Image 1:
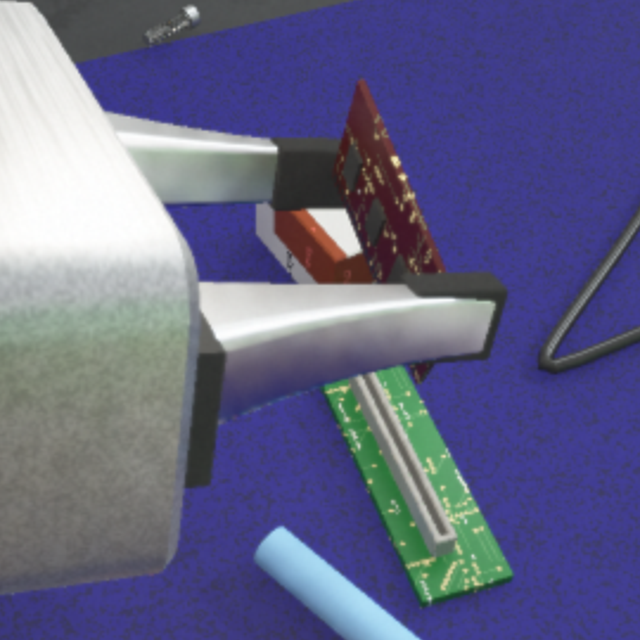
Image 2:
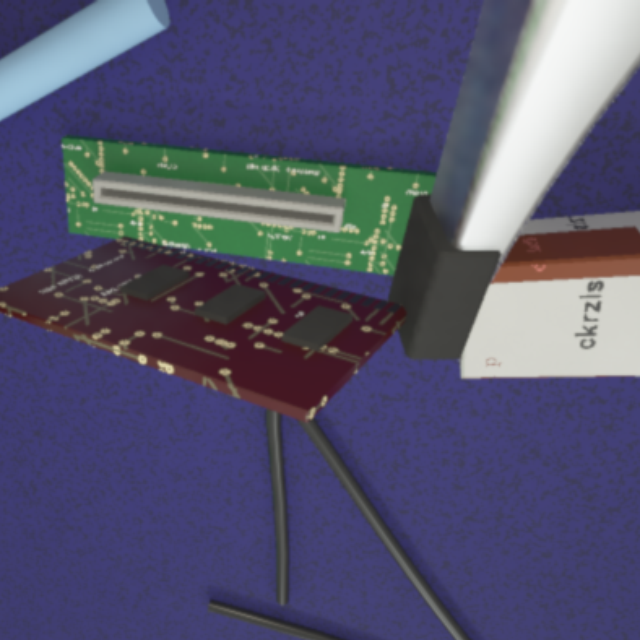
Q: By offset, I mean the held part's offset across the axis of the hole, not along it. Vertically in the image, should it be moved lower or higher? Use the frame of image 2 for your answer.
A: Lower
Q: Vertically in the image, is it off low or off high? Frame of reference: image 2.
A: High
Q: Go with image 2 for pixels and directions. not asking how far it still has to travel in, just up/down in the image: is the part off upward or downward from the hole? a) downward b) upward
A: b
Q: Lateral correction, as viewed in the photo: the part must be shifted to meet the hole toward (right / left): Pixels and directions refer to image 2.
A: Left
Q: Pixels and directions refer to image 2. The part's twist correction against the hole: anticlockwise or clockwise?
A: The twist correction is clockwise.
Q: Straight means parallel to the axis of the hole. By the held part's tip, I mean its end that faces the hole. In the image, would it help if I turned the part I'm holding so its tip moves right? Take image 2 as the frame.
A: No
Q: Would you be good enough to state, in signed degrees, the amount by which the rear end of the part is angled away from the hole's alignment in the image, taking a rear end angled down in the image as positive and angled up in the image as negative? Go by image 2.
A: -2°
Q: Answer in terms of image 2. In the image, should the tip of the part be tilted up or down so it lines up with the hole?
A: up
